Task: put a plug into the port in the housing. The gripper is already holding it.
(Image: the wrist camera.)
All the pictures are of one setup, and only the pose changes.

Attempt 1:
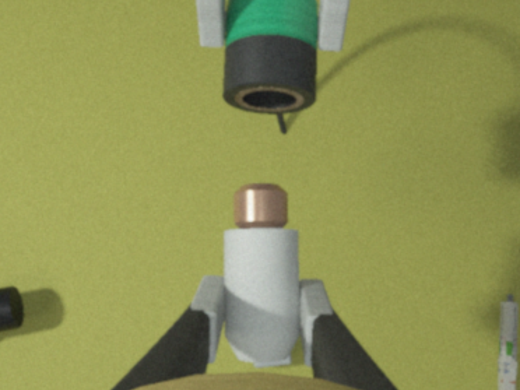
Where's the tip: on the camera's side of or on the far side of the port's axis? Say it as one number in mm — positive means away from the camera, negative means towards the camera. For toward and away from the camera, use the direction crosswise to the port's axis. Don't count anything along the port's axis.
0.0
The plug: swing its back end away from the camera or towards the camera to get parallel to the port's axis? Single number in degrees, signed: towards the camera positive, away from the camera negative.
+3
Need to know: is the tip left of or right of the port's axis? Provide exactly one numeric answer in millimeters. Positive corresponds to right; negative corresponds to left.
-1.8
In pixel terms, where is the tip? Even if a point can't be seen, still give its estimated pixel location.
(260, 185)
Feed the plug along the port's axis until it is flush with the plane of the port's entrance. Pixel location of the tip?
(263, 99)

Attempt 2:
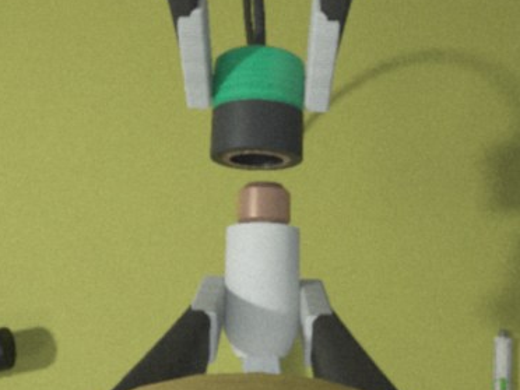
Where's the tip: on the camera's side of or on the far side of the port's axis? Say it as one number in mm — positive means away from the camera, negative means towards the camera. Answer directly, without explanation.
-0.4
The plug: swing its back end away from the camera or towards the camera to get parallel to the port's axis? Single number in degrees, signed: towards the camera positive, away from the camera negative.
-2
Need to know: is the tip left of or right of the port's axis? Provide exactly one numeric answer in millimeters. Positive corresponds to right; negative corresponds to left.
+2.7
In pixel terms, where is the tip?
(264, 185)
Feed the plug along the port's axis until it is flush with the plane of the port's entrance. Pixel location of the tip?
(264, 160)

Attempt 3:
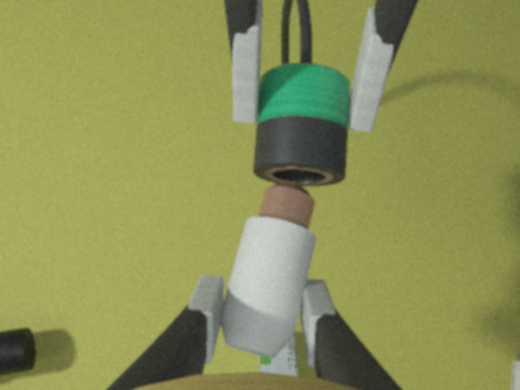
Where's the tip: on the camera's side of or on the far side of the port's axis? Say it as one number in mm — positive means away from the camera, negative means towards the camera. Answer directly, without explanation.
+1.2
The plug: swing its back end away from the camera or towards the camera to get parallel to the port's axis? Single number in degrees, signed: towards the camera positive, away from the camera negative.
-8
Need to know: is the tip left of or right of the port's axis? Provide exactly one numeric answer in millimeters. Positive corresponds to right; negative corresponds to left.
-2.0
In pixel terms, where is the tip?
(291, 190)
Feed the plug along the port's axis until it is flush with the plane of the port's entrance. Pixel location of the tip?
(292, 176)
